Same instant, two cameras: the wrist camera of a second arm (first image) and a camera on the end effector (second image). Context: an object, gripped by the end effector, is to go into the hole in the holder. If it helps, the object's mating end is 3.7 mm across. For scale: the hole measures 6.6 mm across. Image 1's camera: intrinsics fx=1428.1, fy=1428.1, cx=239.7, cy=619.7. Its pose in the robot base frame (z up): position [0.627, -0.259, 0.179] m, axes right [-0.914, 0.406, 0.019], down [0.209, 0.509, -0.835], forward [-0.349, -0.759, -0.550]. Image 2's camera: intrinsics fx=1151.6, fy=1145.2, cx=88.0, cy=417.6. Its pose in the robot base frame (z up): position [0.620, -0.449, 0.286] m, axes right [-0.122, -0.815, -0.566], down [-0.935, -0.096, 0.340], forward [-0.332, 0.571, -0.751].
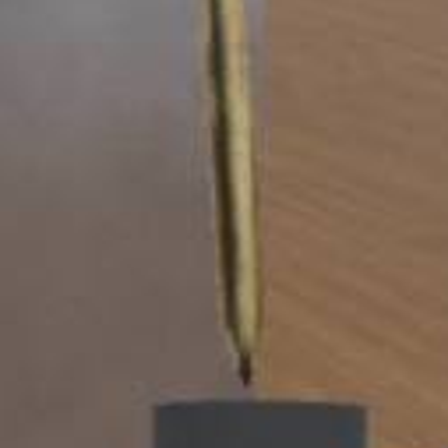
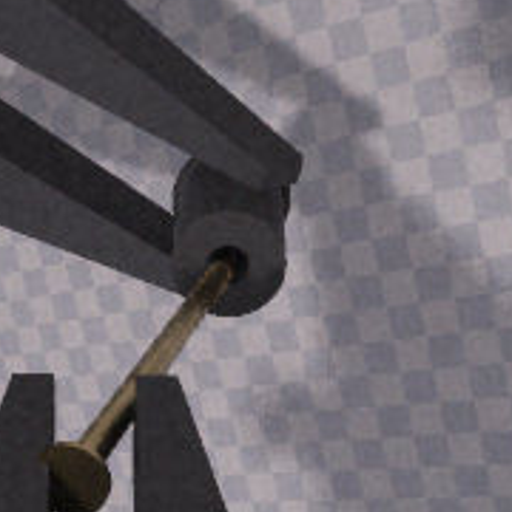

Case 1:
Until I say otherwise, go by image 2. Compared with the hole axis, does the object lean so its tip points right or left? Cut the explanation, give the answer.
right
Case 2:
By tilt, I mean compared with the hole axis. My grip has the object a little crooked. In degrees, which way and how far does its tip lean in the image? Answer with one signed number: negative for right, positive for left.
-11°
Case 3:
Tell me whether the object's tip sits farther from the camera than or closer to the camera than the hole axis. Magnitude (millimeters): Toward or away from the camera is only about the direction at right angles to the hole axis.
closer, 1.2 mm
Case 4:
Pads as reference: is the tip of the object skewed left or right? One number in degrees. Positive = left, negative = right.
-17
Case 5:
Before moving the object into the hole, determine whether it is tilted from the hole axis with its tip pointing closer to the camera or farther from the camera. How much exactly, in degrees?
farther, 7°
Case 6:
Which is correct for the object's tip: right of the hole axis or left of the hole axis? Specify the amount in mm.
left, 0.1 mm
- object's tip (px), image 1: (246, 386)
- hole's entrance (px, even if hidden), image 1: (260, 407)
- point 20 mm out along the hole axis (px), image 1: (262, 167)
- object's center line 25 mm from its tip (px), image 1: (226, 72)
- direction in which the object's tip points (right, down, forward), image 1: [0.06, 0.95, 0.29]
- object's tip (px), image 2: (227, 262)
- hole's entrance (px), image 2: (228, 265)
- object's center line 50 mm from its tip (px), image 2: (146, 375)
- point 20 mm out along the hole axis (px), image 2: (226, 320)
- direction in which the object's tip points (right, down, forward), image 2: [0.30, -0.39, 0.87]
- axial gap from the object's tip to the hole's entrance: 1.8 mm
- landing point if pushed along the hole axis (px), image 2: (227, 258)
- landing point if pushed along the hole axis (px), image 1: (246, 407)
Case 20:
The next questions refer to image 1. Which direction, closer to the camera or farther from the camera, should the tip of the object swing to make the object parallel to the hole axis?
closer
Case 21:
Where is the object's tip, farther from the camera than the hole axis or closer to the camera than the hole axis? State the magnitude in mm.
closer, 0.4 mm
